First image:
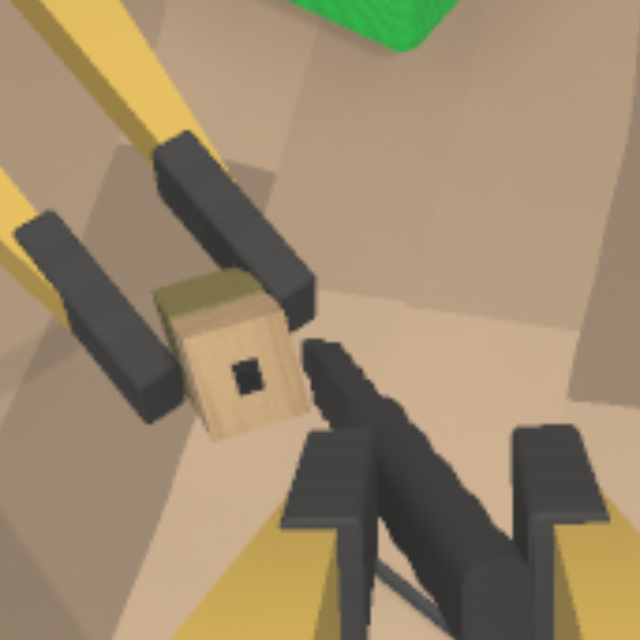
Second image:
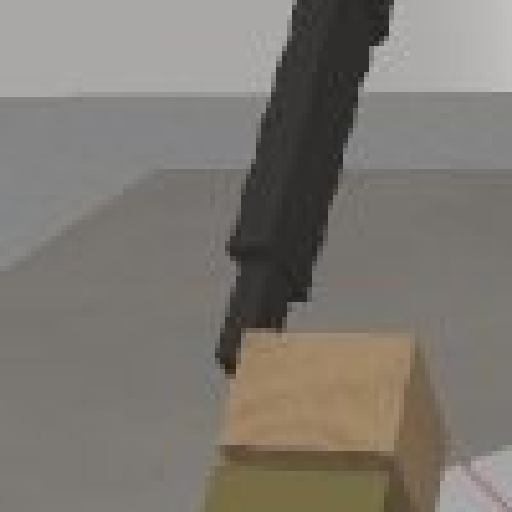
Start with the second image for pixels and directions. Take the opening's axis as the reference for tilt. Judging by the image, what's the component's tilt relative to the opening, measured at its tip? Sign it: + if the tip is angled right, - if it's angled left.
-2°
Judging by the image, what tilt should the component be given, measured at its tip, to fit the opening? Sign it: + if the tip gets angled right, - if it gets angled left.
2°
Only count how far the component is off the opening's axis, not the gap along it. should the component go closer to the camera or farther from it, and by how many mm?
closer to the camera, 2.3 mm
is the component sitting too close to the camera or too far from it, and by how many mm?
too far from the camera, 2.3 mm
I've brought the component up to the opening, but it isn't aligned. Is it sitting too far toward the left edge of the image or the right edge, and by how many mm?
The left edge, 8.5 mm
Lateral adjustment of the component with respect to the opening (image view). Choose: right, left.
Right
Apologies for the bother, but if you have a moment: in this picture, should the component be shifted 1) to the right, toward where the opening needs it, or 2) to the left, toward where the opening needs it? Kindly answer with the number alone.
1
